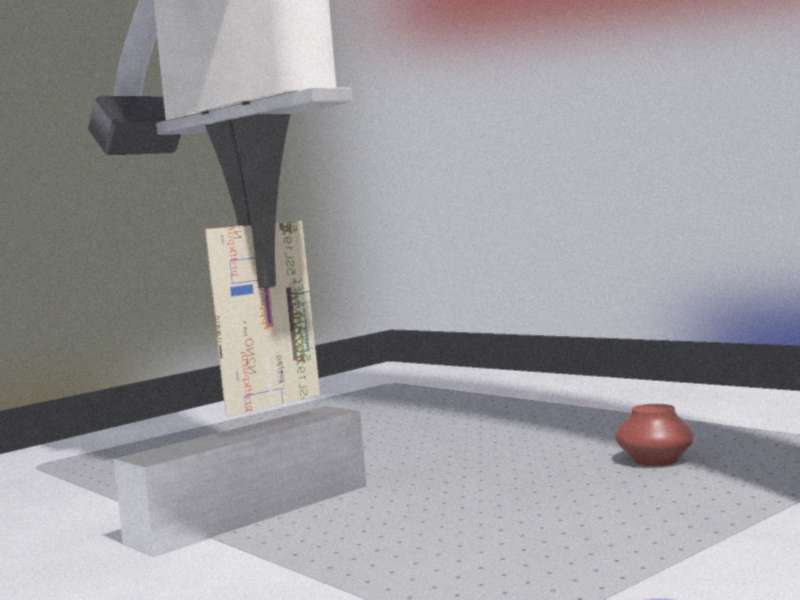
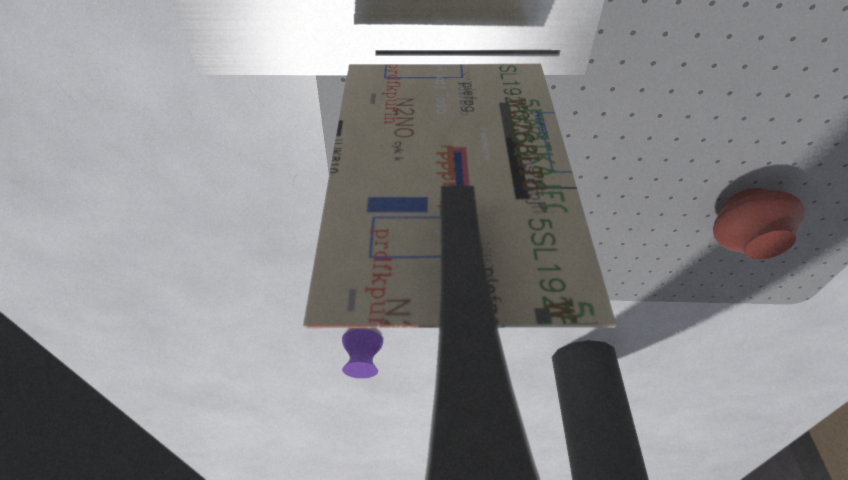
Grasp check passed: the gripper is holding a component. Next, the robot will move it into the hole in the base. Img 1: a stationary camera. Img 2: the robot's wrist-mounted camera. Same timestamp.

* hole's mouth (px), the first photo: (291, 424)
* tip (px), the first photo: (274, 405)
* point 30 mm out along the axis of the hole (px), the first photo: (286, 363)
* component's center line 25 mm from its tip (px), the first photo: (269, 353)
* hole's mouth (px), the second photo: (467, 53)
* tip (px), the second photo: (444, 64)
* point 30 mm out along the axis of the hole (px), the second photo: (473, 114)
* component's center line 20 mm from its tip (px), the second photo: (447, 105)
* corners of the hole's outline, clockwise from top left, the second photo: (378, 50), (556, 50), (555, 55), (379, 55)
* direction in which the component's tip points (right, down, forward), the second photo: [0.00, -0.75, 0.67]
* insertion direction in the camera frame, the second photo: [0.00, -0.76, 0.65]
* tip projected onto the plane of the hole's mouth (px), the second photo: (443, 44)
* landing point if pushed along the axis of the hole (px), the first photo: (276, 427)

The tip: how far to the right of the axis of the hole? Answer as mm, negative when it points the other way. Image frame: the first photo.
-7.3

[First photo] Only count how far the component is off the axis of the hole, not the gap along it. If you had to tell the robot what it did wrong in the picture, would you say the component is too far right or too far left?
I'd say it's too far left.

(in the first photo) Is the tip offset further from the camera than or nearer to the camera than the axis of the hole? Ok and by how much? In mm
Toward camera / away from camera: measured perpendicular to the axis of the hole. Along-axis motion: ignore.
1.9 mm nearer

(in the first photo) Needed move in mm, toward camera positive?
-1.9 mm

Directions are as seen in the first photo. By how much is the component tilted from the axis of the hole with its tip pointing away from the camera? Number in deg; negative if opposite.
-1.2

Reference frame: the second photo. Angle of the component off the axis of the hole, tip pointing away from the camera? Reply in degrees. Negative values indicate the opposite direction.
1.3

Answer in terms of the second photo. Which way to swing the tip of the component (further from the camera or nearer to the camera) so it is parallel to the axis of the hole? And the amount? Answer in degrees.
1.3° nearer
